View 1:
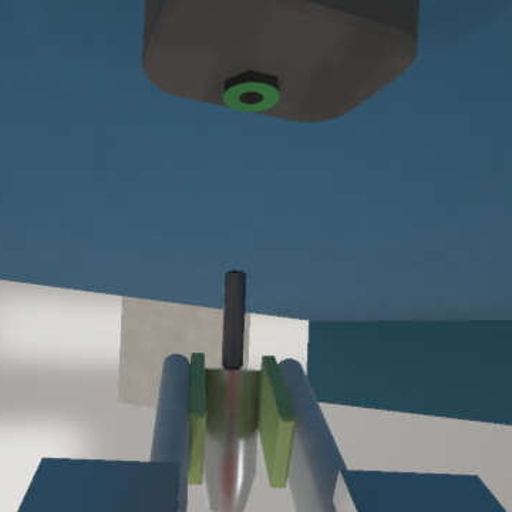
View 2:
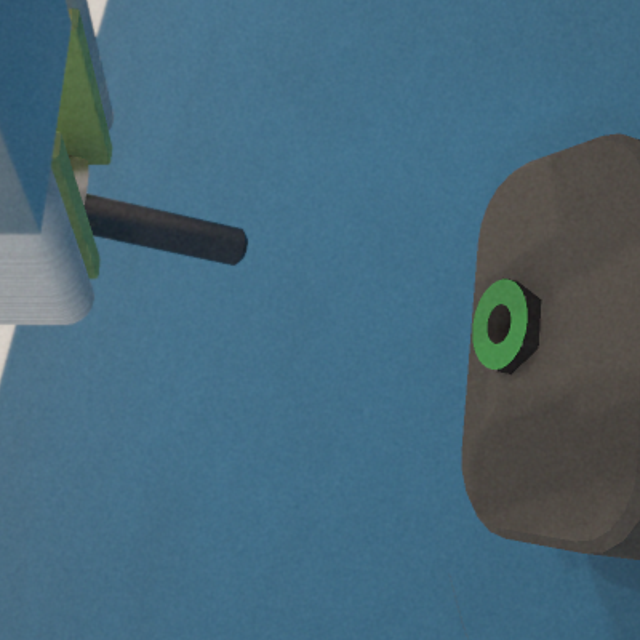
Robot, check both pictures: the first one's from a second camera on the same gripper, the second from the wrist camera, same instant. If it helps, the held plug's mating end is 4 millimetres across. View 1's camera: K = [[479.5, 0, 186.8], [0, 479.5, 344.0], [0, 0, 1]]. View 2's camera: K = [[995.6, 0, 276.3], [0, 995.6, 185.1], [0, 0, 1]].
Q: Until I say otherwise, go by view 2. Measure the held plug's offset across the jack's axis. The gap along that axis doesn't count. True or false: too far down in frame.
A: False

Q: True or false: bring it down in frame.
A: True
